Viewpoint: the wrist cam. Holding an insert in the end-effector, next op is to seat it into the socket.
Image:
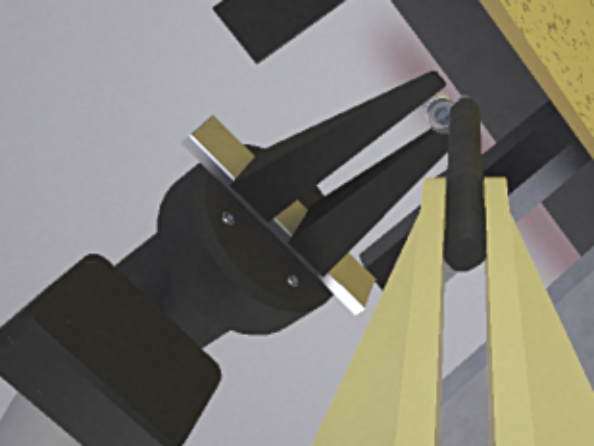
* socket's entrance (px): (444, 118)
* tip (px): (464, 101)
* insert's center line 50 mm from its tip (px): (464, 183)
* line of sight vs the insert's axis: 24°
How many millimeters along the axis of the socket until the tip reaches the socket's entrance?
Can't tell exactly when looking along the axis: probably 1 to 24 mm. A look from the side would settle it.
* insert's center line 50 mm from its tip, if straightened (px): (498, 136)
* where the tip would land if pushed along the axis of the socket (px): (461, 97)
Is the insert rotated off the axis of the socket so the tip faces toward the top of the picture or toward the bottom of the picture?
up
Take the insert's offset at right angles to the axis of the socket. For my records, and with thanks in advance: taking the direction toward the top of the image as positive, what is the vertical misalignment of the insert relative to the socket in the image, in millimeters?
+7 mm
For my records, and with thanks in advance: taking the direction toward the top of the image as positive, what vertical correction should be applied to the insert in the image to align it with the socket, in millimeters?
-7 mm
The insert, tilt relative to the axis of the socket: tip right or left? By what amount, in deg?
right, 9°
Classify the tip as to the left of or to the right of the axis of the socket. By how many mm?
right, 5 mm
